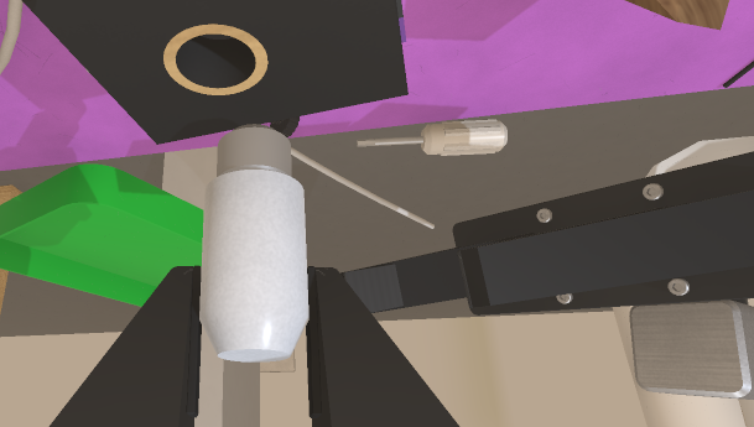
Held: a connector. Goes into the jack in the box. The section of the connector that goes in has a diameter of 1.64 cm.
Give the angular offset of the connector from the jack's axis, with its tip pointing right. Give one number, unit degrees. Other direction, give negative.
0
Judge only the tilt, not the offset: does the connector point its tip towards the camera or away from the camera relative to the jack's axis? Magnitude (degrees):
0°
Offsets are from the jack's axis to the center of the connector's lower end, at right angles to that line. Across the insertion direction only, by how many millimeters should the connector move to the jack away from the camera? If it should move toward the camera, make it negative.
-13.2 mm
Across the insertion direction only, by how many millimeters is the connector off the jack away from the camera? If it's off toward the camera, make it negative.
+13.2 mm
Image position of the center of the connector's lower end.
(254, 138)
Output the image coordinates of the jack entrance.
(215, 62)
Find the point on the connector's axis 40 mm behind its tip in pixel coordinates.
(254, 312)
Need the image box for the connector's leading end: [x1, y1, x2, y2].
[228, 124, 279, 151]
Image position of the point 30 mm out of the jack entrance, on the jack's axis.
(211, 189)
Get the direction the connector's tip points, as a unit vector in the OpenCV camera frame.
[0.01, -0.92, 0.40]
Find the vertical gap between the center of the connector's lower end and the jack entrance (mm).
10.0 mm
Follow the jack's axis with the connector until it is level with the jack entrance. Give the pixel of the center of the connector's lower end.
(254, 101)
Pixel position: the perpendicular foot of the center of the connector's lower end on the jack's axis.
(214, 102)
